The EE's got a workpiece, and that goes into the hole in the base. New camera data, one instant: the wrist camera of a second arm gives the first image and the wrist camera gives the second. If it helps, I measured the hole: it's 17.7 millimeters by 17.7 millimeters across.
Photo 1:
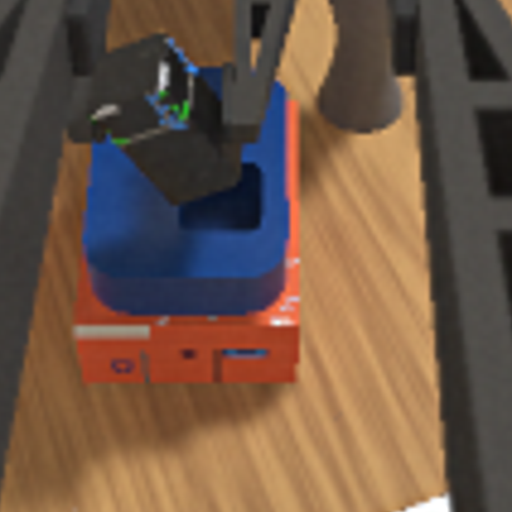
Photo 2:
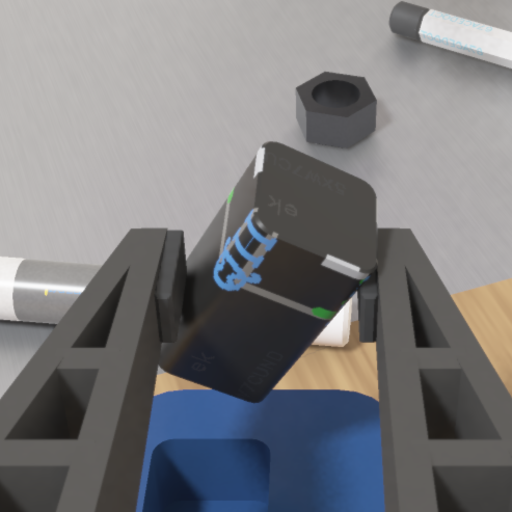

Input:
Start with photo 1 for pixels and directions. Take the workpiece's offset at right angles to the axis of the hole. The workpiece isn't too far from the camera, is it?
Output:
No, it isn't.
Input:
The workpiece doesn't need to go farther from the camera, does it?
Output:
Yes, it does.
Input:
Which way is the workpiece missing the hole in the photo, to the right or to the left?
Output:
It's missing it to the left.
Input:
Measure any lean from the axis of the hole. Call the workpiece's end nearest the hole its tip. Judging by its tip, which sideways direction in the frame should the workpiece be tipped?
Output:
Left
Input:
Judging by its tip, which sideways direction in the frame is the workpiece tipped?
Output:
Right
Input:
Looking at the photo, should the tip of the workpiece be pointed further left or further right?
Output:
It should be pointed further left.
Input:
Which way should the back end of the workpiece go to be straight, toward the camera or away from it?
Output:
Toward the camera, by 12°.
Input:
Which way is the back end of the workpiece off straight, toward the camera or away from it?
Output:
Away from the camera, by 12°.
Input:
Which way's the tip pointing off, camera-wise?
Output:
Toward the camera.
